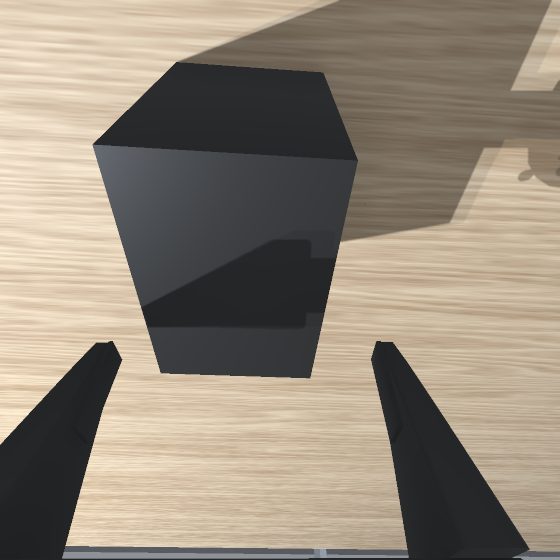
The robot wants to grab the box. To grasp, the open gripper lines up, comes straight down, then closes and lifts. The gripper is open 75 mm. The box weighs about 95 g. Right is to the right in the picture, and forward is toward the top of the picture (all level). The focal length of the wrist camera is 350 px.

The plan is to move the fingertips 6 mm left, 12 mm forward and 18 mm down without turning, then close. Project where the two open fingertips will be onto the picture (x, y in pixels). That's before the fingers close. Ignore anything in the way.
(108, 278) and (350, 277)

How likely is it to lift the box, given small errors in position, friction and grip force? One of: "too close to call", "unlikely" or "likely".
likely

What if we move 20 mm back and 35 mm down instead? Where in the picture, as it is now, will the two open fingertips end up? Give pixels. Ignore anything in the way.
(162, 309) and (347, 309)

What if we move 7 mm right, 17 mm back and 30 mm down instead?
(177, 312) and (368, 312)

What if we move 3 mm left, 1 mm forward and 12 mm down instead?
(121, 317) and (356, 317)

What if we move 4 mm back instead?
(122, 358) and (370, 357)

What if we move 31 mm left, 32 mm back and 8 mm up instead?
(47, 426) and (268, 426)

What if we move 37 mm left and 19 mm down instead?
(27, 303) and (252, 303)

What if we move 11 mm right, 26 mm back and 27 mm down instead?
(188, 332) and (375, 332)
